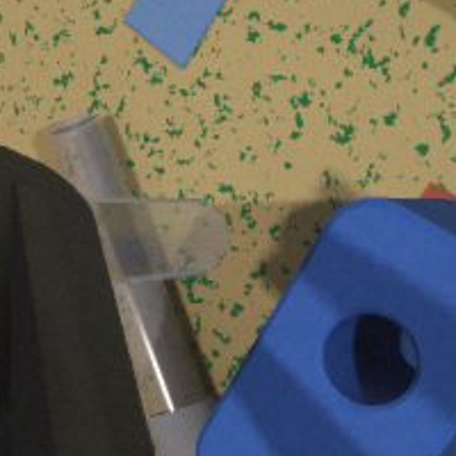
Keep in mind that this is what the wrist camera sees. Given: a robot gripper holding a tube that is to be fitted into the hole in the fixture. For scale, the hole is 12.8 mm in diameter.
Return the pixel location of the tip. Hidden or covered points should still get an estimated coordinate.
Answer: [196, 236]

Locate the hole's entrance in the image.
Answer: [366, 360]

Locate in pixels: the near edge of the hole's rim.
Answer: [413, 354]

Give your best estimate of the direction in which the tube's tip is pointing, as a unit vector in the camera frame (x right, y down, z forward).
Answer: [0.66, -0.04, 0.75]

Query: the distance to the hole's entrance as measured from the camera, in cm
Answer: 14.6 cm

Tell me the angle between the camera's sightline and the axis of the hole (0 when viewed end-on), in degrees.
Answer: 21

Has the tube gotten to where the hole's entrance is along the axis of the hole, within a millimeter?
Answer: no

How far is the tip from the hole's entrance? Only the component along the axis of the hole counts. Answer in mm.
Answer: 5.2 mm

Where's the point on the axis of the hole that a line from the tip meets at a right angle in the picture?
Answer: [351, 364]

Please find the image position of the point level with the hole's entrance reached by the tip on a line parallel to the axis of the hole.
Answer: [213, 236]

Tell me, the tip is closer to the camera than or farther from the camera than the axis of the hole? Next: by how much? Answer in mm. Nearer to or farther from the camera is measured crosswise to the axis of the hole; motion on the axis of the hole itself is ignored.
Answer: 19.1 mm farther

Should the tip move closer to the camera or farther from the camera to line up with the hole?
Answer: closer

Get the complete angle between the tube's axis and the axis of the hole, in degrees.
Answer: 0
